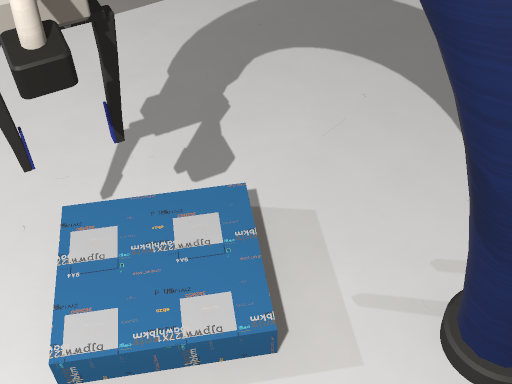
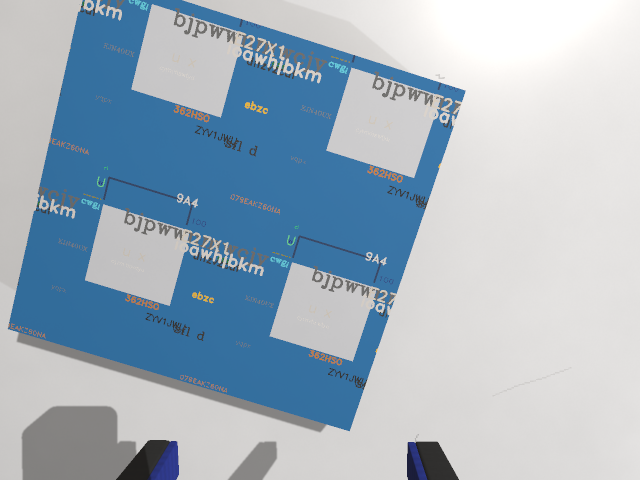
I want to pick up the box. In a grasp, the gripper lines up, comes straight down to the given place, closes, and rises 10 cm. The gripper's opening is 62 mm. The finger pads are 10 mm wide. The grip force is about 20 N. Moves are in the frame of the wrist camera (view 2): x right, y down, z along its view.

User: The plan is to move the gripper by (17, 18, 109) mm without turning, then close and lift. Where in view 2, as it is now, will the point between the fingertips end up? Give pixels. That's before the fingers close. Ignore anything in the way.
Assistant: (338, 391)

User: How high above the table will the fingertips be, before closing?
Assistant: 14 mm

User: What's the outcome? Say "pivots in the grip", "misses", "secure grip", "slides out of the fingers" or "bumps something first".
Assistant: bumps something first

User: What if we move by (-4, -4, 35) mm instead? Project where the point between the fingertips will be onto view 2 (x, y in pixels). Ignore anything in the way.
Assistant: (288, 398)
